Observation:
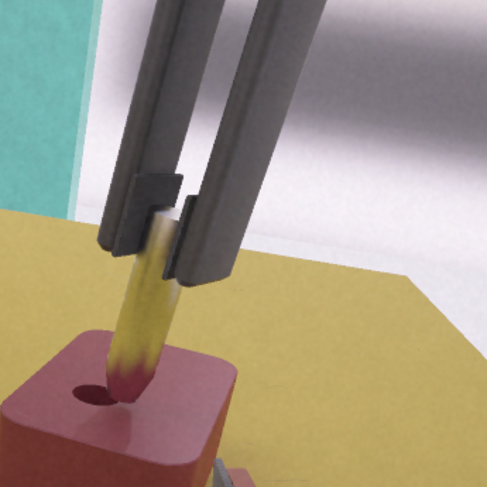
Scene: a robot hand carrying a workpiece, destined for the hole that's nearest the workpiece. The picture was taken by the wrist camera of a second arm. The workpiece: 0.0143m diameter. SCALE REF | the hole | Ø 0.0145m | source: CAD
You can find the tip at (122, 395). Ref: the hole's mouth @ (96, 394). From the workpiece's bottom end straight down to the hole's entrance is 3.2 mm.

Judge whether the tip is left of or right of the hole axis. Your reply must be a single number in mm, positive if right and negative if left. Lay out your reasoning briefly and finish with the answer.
Tip at (122, 395), hole at (96, 394)
Gap along the axis ≈ 3.2 mm
Pushed straight in, it lands at (120, 405)
Its miss has a component of 25.2 px right
Scale that way ≈ 3.41 px/mm
Offset = 25.2 / 3.41 = 7.4 mm
So: +7.4

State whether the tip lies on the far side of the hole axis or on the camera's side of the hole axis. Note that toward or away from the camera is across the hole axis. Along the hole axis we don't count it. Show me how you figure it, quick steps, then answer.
Tip at (122, 395), hole at (96, 394)
Gap along the axis ≈ 3.2 mm
Pushed straight in, it lands at (120, 405)
Its miss has a component of 6.6 px towards the camera
Scale that way ≈ 1.42 px/mm
Offset = 6.6 / 1.42 = 4.6 mm
So: Camera's side

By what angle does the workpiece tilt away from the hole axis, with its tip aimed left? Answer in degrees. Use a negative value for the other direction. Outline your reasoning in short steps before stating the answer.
Tip at (122, 395)
50 mm back along its center line: (173, 224)
If it were straight, that would be at (153, 219)
The difference has a component of 20.2 px right
At about 3.93 px/mm, that's 20.2 / 3.93 = 5.1 mm
Its top leans asin(5.1 / 50) = 6° that way, so its tip points left
So: +6

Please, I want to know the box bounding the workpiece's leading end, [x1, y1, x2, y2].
[107, 388, 136, 403]

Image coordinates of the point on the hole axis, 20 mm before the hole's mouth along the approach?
(106, 331)
